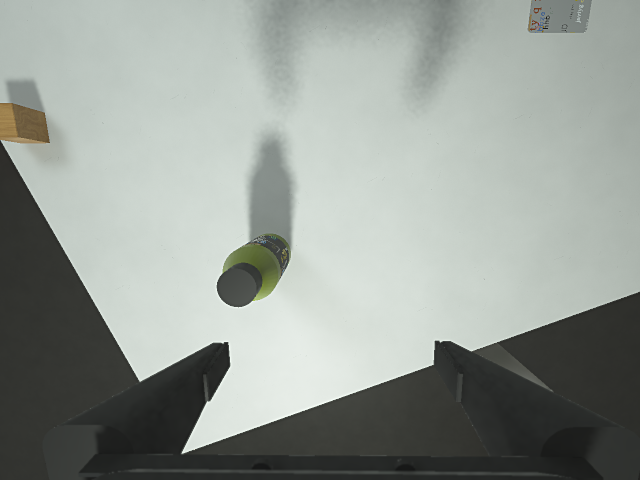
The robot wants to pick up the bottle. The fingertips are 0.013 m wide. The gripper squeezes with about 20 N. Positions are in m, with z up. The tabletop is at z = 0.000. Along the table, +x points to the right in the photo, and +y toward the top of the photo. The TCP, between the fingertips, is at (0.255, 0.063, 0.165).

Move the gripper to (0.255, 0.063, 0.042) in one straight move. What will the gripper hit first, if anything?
The bottle

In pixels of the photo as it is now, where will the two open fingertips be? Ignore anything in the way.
(276, 278) and (382, 277)

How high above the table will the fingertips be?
0.042 m

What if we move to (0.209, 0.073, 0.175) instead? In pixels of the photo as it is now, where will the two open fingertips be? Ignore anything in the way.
(121, 345) and (340, 343)

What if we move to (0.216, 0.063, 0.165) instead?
(152, 352) and (353, 351)
